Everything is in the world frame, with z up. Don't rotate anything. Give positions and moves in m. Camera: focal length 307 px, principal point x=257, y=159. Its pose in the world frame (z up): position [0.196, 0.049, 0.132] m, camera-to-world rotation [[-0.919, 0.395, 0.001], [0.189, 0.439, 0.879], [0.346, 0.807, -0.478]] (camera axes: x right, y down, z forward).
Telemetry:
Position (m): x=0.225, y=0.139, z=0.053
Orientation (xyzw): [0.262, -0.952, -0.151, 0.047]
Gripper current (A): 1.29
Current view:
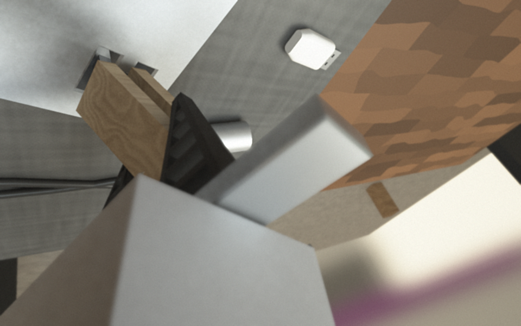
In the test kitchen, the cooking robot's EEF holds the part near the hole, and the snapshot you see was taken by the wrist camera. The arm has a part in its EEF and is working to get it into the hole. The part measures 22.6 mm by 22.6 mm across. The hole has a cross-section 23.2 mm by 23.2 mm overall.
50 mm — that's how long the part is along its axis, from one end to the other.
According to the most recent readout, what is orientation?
[0.262, -0.952, -0.151, 0.047]
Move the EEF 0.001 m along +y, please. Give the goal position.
x=0.225, y=0.140, z=0.053
